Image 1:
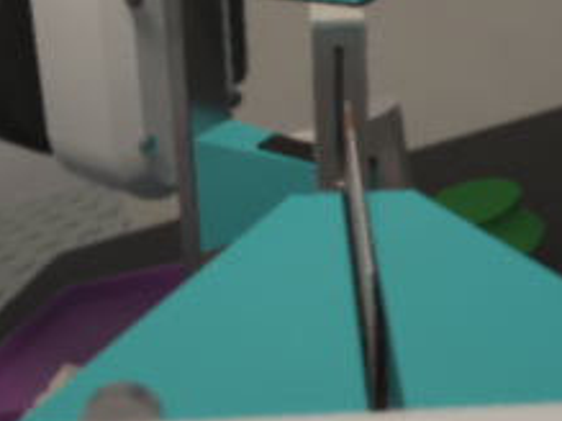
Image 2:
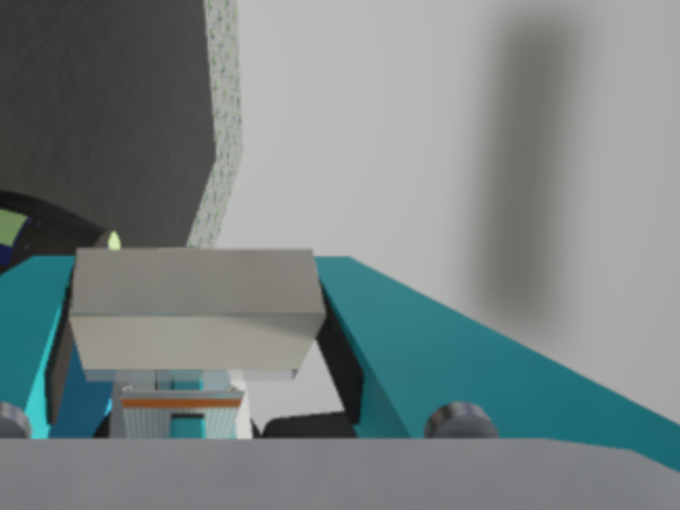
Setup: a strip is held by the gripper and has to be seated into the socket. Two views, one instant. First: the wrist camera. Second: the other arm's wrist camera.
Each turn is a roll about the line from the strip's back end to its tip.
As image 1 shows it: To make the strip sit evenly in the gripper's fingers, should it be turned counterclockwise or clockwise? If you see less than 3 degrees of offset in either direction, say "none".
none

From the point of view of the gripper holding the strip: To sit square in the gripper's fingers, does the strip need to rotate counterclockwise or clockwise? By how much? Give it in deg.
0 degrees

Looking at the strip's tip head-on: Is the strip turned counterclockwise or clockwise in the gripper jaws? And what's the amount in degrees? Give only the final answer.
0 degrees
